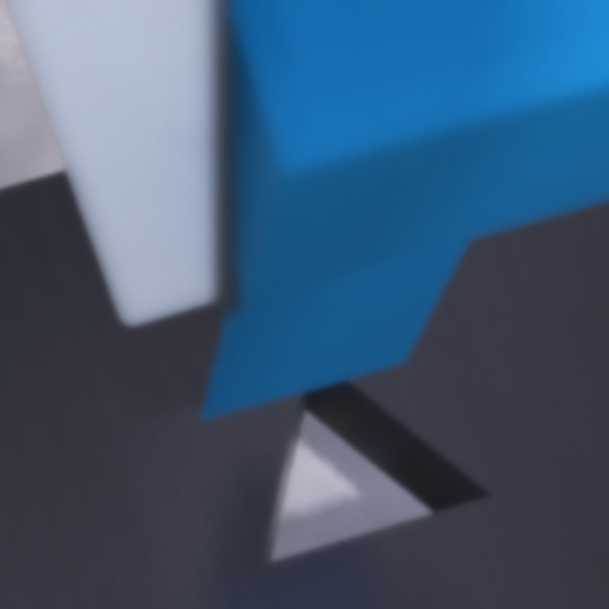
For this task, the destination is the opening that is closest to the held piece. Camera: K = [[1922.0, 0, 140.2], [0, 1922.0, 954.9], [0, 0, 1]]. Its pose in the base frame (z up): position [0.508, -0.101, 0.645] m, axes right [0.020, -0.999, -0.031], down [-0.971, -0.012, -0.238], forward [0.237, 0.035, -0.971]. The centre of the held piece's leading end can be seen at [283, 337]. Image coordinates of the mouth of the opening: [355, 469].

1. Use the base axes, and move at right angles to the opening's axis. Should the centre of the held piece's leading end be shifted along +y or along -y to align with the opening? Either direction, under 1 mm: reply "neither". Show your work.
Move right ≈ 4.2 mm, along [-0.11, -0.99, 0.00]
Move to the far side ≈ -1.1 mm, along [0.99, -0.11, 0.00]
y: 4.2 × -0.99 + -1.1 × -0.11 = -4.0 mm
So: -y
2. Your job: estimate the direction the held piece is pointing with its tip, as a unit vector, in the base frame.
[0.18, 0.09, -0.98]
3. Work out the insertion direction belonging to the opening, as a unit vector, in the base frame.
[0.00, 0.00, -1.00]
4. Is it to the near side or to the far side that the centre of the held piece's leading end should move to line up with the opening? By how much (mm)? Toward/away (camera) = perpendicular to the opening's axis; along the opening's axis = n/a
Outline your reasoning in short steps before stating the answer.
Tip at [283, 337], opening at [355, 469]
Gap along the axis ≈ 9.8 mm
Pushed straight in, it lands at [275, 441]
Its miss has a component of 20.0 px to the far side
Scale that way ≈ 17.64 px/mm
Offset = 20.0 / 17.64 = 1.1 mm
So: near side, 1.1 mm
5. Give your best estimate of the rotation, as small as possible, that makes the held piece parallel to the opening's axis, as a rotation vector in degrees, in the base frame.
[-5, 10, 0]
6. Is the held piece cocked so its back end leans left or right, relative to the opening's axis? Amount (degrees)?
right, 6 deg
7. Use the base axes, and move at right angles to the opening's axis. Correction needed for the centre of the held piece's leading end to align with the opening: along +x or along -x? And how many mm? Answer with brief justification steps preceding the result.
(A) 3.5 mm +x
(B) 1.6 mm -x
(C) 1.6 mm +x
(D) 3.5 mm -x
Move right ≈ 4.2 mm, along [-0.11, -0.99, 0.00]
Move to the far side ≈ -1.1 mm, along [0.99, -0.11, 0.00]
x: 4.2 × -0.11 + -1.1 × 0.99 = -1.6 mm
So: B
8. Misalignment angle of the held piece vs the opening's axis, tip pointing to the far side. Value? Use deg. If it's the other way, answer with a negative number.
10
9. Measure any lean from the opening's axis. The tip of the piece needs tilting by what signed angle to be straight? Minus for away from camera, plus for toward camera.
+10°
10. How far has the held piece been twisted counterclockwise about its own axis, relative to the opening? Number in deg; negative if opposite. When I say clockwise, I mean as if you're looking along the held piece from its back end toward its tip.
0
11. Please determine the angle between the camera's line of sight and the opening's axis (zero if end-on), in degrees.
28 deg
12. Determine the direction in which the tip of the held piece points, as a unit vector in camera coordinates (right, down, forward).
[-0.06, 0.06, 1.00]
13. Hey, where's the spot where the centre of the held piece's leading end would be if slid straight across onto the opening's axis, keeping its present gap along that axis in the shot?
[371, 367]
